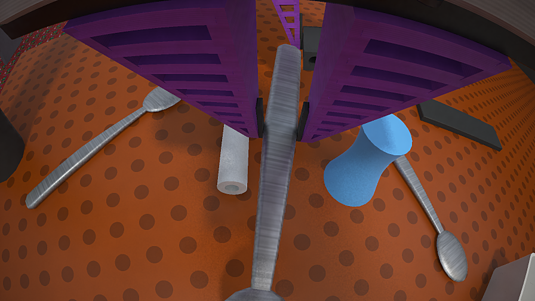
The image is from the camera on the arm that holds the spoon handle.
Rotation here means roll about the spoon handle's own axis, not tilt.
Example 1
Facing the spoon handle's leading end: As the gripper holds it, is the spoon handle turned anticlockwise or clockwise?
Anticlockwise
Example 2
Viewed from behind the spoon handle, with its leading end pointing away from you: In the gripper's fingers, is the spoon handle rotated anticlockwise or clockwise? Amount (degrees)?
Clockwise, 12 degrees
